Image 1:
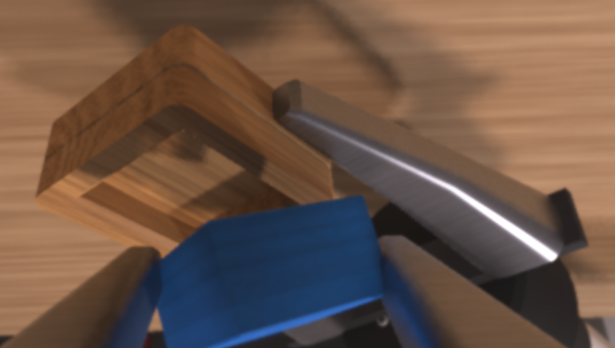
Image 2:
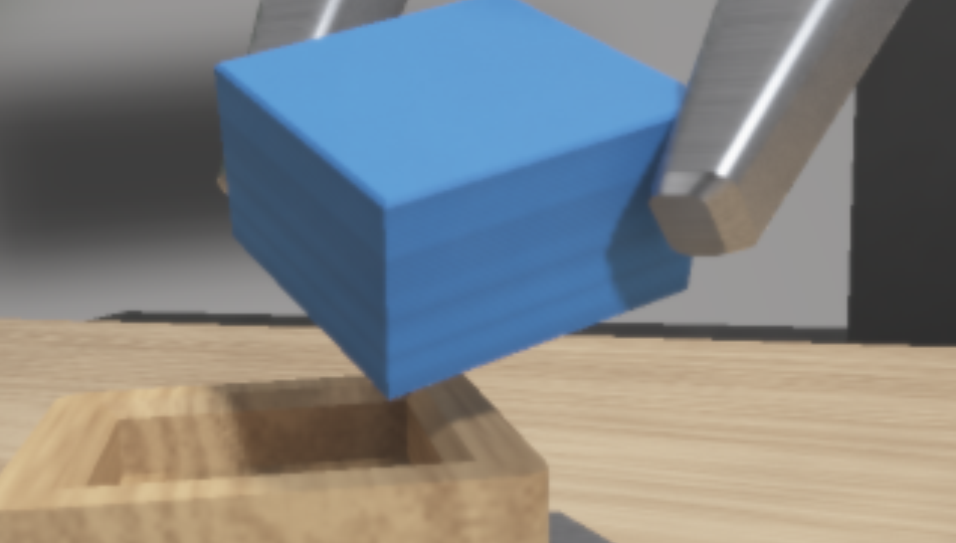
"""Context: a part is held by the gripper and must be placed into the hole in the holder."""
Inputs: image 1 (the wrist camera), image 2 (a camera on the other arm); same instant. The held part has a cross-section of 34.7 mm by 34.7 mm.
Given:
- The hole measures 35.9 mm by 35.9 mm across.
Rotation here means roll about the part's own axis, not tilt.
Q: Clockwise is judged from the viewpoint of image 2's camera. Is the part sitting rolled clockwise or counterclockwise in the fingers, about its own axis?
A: clockwise
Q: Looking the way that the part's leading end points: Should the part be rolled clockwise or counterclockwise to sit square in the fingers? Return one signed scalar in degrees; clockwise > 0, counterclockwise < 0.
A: -28
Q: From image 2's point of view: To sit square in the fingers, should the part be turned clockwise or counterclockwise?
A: counterclockwise
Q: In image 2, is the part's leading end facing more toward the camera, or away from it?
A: away
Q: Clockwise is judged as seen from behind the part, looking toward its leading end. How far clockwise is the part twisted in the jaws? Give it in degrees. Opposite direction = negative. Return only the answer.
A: +28
